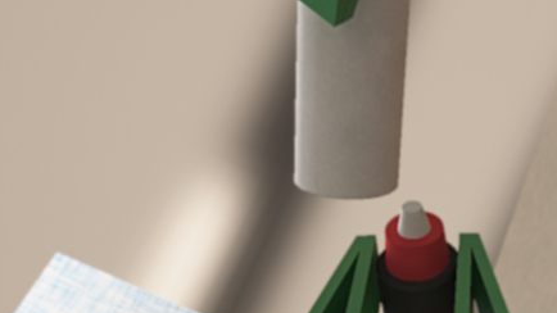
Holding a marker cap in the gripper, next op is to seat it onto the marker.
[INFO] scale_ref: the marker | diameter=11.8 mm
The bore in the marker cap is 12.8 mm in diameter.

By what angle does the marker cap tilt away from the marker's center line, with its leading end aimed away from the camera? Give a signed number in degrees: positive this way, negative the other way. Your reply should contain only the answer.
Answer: -16.7
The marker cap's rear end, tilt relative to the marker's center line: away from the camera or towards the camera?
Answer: Away
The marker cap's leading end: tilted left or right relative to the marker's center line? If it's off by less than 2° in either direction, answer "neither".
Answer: Left
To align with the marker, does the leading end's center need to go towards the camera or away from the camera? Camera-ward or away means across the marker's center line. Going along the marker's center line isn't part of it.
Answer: Away
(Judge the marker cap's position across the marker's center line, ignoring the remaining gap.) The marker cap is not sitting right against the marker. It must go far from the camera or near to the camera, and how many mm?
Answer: Far from the camera, by 8.6 mm.
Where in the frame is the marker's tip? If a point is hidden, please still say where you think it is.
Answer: [411, 206]
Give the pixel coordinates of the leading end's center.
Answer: [346, 183]
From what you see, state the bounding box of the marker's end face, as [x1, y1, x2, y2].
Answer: [401, 200, 421, 212]
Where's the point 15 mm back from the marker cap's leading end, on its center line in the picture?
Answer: [350, 88]
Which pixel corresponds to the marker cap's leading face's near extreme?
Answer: [350, 200]
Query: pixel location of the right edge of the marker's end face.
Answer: [421, 205]
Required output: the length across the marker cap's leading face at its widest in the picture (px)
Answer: 103
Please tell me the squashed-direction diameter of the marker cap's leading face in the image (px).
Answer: 31
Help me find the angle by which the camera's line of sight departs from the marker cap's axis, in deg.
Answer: 72.5
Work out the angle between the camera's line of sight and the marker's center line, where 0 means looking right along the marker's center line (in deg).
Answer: 53.7
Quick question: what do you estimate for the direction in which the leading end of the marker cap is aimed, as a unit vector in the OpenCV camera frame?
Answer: [-0.09, 0.94, 0.33]
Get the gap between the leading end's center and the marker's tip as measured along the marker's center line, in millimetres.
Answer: 12.4
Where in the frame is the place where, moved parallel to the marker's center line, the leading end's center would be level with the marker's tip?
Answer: [357, 244]
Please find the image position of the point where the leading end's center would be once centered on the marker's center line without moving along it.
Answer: [405, 146]
